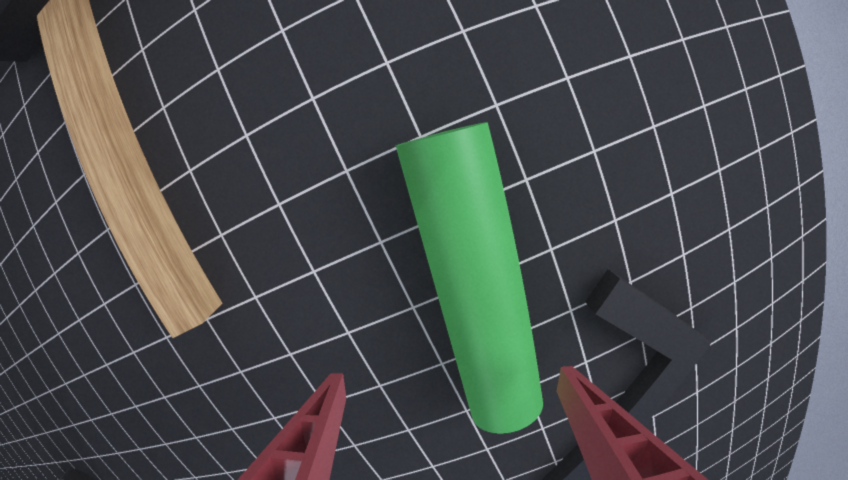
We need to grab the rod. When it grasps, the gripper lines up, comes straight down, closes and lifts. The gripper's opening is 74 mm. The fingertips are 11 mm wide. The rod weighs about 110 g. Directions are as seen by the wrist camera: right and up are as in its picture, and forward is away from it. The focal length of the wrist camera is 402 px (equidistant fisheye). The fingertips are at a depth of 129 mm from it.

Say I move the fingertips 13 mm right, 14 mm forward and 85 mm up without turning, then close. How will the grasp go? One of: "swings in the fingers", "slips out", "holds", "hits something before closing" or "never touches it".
holds

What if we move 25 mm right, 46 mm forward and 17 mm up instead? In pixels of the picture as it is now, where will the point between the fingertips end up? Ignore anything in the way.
(502, 311)

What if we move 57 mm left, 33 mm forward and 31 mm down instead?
(317, 421)

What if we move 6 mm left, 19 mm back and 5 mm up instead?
(437, 392)

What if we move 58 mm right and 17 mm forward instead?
(594, 363)

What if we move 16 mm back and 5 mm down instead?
(457, 417)

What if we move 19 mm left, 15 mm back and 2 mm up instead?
(393, 397)

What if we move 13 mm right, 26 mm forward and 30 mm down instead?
(478, 427)

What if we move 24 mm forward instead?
(449, 364)
